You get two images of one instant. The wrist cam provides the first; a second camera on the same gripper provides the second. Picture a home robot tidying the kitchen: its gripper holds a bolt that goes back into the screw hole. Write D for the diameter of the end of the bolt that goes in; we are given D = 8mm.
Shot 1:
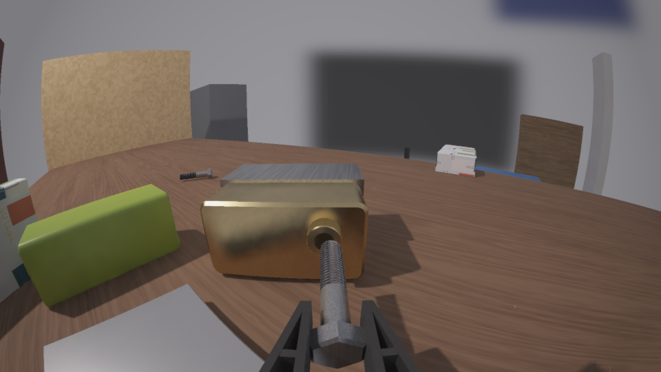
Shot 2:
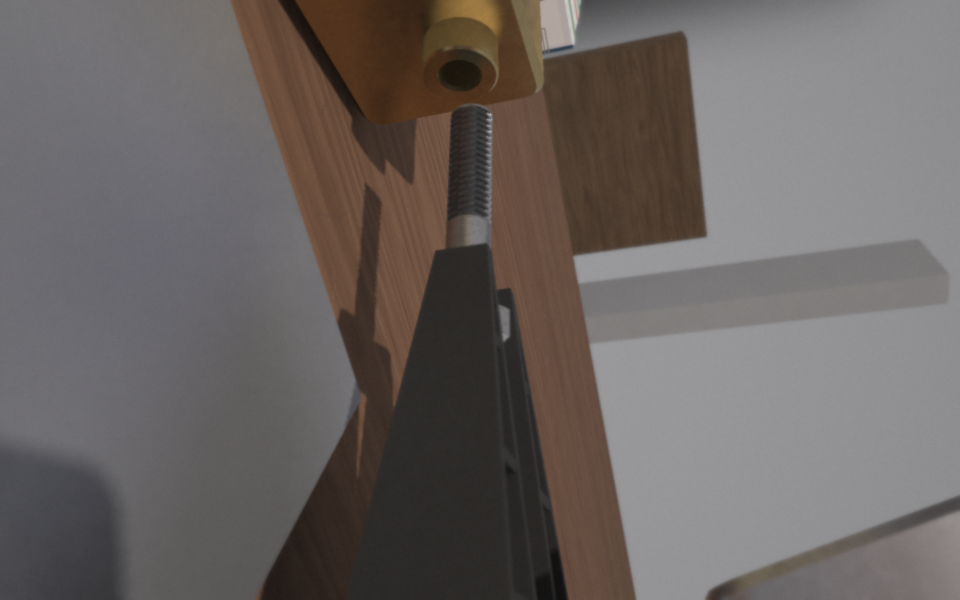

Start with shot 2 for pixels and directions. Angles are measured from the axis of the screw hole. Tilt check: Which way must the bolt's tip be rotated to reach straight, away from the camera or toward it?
The tip must be rotated 2° away from the camera.

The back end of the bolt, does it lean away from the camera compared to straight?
Yes

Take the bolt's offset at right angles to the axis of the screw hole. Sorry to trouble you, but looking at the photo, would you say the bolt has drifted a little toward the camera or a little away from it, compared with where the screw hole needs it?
away

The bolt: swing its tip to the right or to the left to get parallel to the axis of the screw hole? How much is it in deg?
Left, 1°

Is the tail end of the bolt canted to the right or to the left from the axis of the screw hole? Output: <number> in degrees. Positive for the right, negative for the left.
-1
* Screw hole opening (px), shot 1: (324, 241)
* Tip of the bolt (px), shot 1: (330, 248)
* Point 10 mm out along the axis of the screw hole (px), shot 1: (323, 255)
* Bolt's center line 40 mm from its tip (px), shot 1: (336, 338)
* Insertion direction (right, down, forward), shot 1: [0.00, -0.30, 0.96]
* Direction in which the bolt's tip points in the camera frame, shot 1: [-0.03, -0.32, 0.95]
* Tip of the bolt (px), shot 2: (471, 116)
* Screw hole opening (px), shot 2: (459, 76)
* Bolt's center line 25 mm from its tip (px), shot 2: (468, 234)
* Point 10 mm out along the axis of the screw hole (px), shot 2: (459, 118)
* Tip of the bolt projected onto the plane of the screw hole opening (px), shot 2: (471, 84)
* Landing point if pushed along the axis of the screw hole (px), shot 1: (330, 238)
